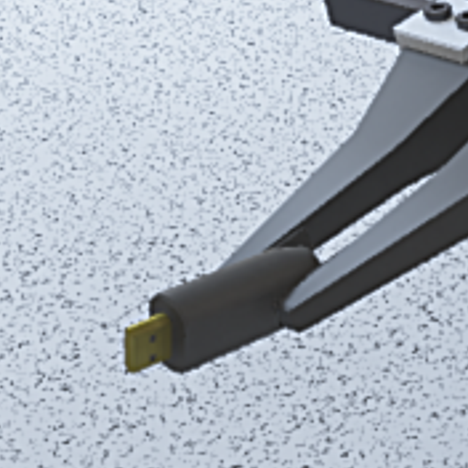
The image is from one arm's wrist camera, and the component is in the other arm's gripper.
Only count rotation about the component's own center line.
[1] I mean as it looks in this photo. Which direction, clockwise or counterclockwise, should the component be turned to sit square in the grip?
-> counterclockwise
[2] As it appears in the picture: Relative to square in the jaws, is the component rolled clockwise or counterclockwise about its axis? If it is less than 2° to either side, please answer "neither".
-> clockwise
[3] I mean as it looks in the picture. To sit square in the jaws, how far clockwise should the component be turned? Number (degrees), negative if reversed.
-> -15
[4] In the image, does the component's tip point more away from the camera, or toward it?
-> toward
